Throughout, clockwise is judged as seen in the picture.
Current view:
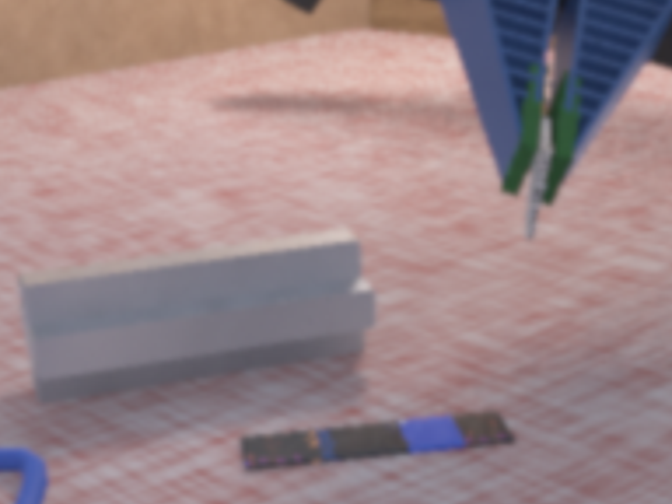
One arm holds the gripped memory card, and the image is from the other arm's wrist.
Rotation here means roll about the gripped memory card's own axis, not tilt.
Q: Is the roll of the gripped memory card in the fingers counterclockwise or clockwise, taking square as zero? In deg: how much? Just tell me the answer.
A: 8.6° counterclockwise
